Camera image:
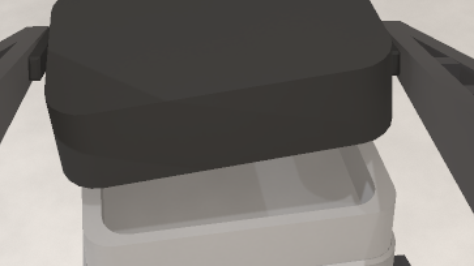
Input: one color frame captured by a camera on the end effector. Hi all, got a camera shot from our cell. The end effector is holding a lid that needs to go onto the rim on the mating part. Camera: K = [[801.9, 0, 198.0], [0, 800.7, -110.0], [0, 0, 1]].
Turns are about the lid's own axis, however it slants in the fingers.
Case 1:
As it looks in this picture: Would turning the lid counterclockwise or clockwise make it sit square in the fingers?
clockwise
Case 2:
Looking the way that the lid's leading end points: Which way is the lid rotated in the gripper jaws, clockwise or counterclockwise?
counterclockwise
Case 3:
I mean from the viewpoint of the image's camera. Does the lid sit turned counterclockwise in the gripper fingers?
yes
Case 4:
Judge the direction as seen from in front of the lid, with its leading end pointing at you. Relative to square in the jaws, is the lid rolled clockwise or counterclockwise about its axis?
clockwise
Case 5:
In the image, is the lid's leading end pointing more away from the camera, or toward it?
away
